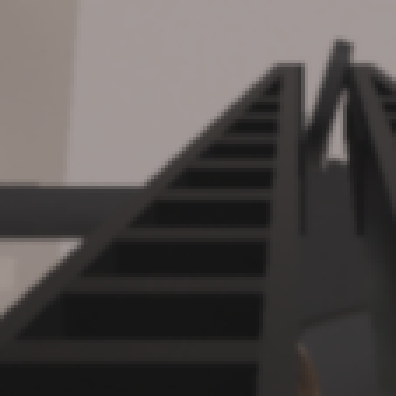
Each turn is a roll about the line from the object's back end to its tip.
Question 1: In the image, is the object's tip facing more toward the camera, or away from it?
Away

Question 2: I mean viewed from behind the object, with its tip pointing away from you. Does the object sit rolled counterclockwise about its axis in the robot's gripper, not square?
No

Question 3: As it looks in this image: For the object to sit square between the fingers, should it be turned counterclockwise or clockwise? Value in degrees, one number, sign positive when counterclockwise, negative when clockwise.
17
